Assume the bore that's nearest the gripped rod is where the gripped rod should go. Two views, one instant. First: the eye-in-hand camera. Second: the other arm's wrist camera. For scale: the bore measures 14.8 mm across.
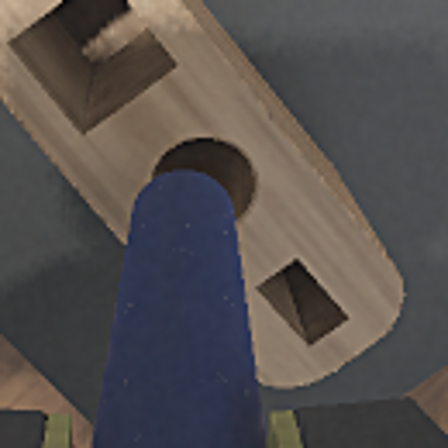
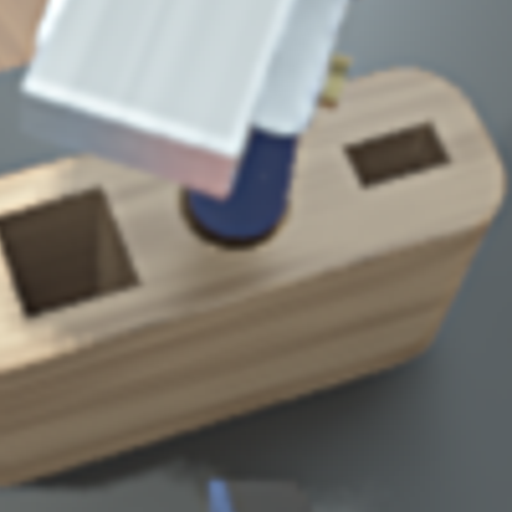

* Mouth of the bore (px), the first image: (202, 188)
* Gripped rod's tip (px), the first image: (183, 217)
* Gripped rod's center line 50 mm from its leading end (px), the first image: (179, 432)
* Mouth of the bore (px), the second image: (233, 202)
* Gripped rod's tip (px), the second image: (239, 191)
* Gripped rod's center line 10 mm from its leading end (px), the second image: (243, 154)
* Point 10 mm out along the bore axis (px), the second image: (241, 164)
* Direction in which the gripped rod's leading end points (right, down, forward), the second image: [0.02, 0.43, 0.90]
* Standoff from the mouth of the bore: 8 mm
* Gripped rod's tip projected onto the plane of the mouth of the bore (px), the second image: (232, 222)
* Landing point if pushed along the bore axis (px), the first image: (180, 193)
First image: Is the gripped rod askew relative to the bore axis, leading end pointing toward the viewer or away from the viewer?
Away
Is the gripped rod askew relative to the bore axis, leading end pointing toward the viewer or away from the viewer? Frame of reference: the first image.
Away
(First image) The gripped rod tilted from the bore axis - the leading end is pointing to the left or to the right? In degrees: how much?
Right, 3 deg
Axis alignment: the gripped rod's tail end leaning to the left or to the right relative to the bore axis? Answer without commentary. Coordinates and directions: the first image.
Left
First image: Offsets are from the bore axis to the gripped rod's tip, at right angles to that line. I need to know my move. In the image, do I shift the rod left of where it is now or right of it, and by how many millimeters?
Right of it, 3 mm
